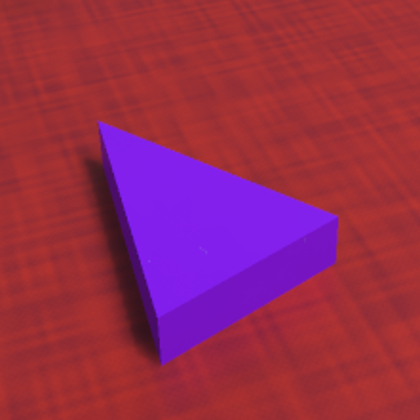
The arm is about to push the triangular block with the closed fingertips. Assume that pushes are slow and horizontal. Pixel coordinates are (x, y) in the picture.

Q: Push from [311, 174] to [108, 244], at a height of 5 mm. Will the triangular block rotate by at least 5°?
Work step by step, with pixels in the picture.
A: In the picture, it goes mostly left.
The center of mass is at [195, 234]. Projected to the push's height, it's at [196, 240].
The push's line passes above the center of mass.
Pushing left, above the center of mass, turns it counterclockwise.
Answer: Yes.
